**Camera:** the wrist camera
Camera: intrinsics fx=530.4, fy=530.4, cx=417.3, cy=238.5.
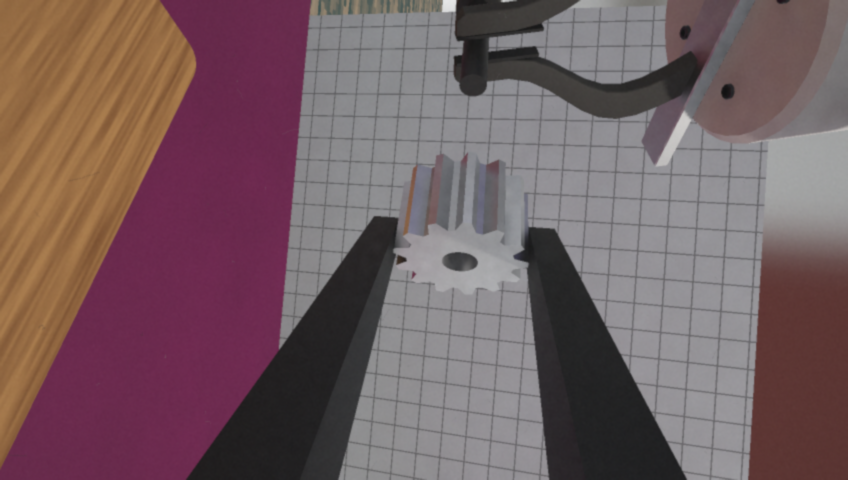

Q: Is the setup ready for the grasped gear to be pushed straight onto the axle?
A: Yes. It's lined up and straight, so guide it straight on.
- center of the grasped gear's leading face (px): [464, 194]
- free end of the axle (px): [472, 85]
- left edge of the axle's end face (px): [459, 85]
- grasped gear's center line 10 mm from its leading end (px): [462, 227]
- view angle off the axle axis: 40°
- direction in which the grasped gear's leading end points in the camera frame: [0.11, -0.83, 0.55]
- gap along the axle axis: 40.7 mm
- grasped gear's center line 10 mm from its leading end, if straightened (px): [462, 227]
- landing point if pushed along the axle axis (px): [472, 85]
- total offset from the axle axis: 0.0 mm
